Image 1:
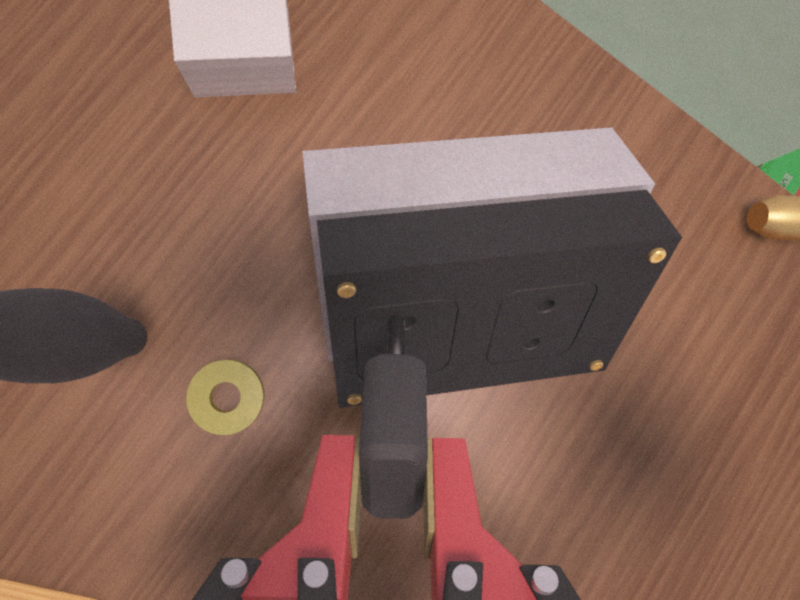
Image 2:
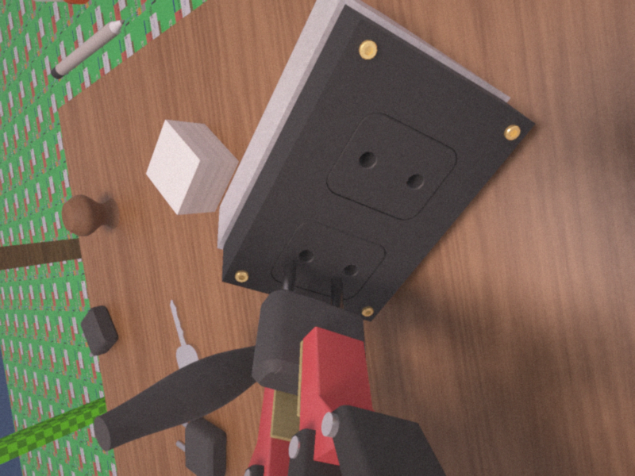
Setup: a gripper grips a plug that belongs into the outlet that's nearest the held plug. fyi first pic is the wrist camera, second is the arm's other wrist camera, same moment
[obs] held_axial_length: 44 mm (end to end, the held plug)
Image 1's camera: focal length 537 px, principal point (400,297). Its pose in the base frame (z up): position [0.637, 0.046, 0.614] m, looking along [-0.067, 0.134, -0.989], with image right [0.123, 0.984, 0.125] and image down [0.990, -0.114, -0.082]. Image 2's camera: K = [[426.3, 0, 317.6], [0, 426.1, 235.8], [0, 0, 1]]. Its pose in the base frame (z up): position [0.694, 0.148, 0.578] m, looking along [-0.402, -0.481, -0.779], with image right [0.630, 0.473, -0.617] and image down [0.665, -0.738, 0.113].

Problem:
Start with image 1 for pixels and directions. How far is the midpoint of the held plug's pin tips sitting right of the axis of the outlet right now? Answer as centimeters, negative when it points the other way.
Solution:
-0.25
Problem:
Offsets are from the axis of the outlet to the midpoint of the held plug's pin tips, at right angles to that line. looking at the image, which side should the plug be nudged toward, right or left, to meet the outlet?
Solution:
right
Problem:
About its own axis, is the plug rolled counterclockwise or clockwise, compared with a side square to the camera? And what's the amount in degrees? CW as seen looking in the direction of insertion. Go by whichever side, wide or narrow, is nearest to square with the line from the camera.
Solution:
0 deg
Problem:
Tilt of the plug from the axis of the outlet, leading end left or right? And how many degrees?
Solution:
right, 10 deg
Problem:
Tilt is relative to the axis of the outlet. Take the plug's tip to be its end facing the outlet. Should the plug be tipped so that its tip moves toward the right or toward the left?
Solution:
Its tip should move toward the left.
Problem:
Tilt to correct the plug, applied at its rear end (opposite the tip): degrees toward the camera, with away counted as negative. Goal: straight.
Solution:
-6°
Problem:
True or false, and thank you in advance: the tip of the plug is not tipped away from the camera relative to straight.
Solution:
False
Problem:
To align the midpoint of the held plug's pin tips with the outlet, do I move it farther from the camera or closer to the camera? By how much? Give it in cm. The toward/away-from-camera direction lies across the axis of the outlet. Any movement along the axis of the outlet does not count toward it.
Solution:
farther, 0.53 cm
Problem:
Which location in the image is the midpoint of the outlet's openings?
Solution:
(405,343)
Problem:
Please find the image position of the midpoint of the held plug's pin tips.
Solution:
(396,341)
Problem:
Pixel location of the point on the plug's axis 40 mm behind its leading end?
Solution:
(392,473)
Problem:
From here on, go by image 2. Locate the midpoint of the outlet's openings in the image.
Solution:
(328,263)
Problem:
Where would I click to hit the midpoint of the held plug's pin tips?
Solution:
(314,271)
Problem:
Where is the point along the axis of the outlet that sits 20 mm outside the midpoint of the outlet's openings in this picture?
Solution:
(339,303)
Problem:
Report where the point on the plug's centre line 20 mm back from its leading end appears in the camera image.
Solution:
(312,318)
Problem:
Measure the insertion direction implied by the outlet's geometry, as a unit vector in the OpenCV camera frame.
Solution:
[-0.15, -0.60, 0.78]
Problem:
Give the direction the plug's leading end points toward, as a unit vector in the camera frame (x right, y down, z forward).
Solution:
[0.01, -0.71, 0.71]
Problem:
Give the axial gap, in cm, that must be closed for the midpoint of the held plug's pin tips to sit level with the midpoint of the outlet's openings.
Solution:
0.26 cm
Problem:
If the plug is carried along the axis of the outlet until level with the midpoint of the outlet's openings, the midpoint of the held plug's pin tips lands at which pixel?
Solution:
(313,266)
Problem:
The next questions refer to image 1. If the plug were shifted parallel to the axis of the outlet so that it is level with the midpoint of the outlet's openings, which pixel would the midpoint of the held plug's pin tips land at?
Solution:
(394,334)
